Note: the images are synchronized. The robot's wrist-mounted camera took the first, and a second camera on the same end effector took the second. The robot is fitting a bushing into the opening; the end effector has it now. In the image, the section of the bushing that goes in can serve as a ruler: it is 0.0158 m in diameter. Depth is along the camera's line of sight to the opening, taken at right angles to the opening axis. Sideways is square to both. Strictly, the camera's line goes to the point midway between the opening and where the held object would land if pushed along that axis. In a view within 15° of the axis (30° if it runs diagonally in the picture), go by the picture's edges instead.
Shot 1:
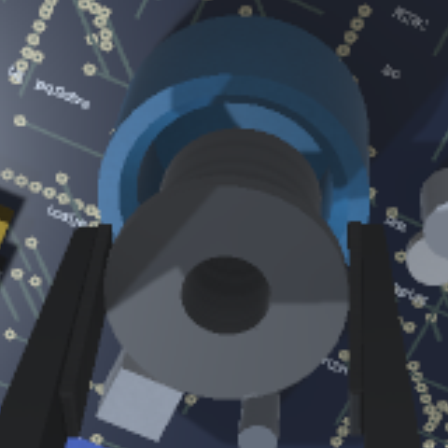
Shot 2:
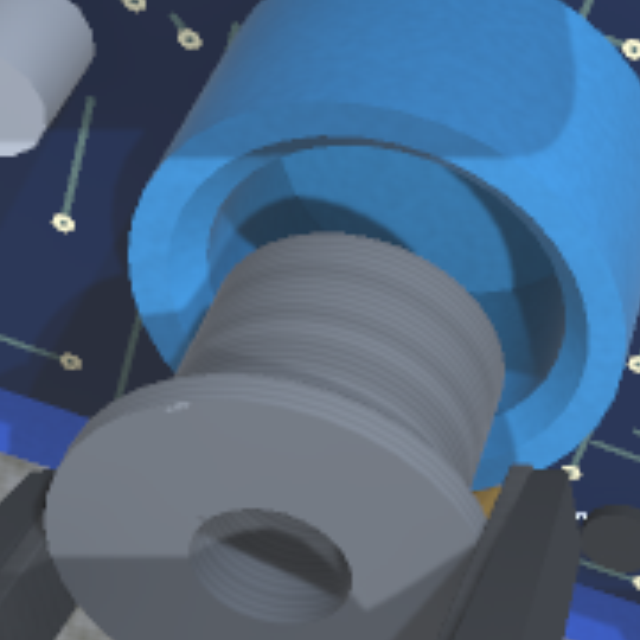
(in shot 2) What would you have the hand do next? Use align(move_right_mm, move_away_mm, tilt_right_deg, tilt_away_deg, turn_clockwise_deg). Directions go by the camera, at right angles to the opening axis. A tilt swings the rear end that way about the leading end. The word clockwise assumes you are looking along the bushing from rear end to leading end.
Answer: align(0.3, -1.3, 0, 0, 0)
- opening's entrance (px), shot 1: (233, 200)
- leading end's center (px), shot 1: (240, 201)
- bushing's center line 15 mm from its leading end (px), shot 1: (228, 280)
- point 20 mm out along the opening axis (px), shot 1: (217, 307)
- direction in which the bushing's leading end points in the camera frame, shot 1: [0.01, -0.36, 0.93]
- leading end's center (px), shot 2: (359, 351)
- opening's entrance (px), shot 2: (381, 312)
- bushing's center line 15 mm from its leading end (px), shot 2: (285, 533)
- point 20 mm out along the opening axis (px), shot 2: (280, 556)
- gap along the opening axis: 2 mm
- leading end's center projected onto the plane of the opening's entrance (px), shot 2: (369, 327)
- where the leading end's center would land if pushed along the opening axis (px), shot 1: (242, 190)

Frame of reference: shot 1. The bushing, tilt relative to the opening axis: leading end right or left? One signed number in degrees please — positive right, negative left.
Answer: 0.2

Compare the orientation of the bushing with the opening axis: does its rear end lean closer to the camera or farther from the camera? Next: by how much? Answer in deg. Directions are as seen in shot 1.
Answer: farther, 0.1°
